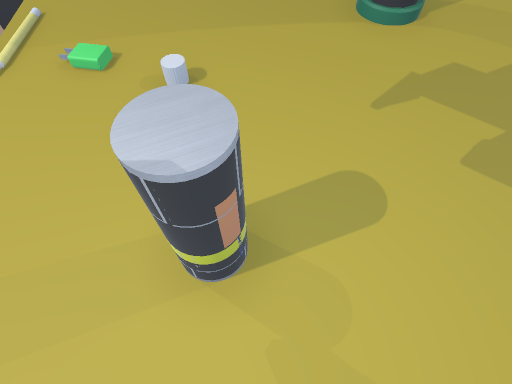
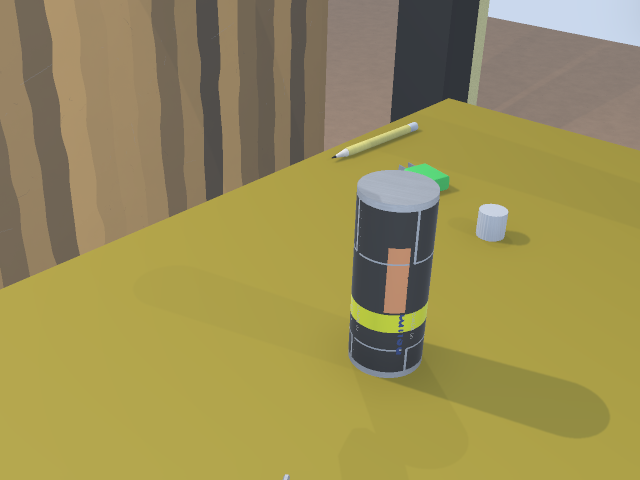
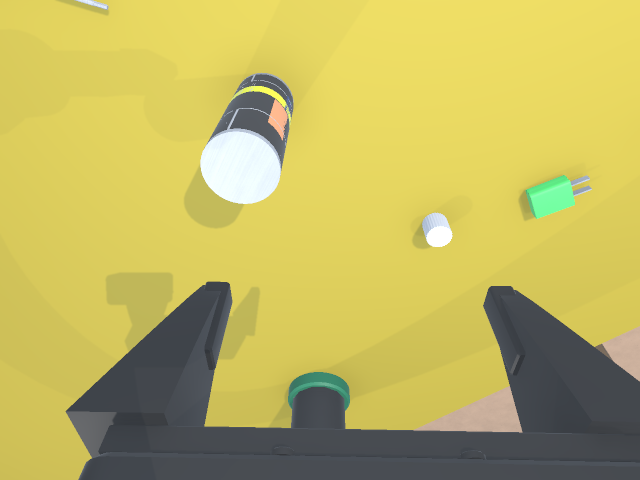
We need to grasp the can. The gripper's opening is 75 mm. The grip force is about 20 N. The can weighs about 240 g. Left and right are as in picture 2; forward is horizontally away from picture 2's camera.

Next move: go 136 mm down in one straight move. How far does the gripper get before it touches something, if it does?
All the way
